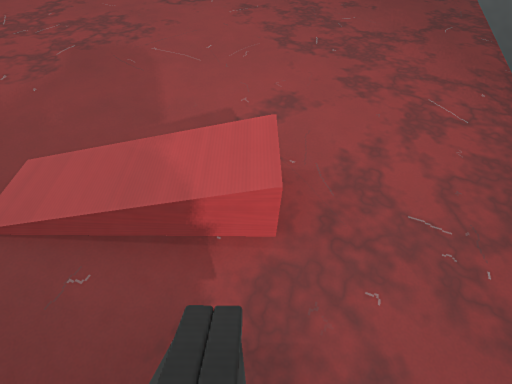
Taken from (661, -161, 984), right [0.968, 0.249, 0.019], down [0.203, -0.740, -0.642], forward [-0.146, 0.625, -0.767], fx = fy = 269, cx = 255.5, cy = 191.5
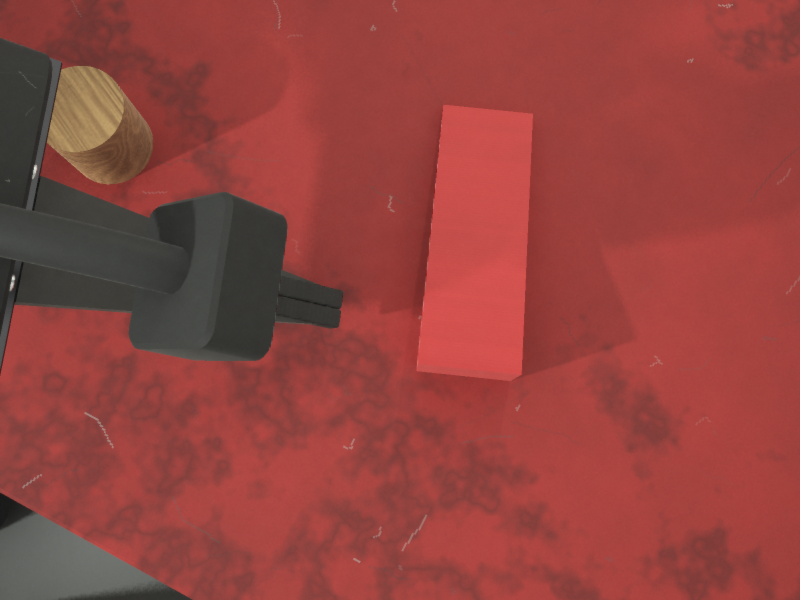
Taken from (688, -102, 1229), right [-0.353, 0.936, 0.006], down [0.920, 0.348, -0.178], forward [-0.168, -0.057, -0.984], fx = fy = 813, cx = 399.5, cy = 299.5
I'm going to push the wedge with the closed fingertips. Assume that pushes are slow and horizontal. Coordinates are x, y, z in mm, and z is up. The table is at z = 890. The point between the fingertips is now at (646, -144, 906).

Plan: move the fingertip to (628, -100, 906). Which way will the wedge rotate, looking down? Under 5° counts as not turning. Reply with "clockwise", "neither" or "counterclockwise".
counterclockwise

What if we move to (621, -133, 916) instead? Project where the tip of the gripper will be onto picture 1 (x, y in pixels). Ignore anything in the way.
(138, 244)

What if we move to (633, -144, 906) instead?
(170, 304)
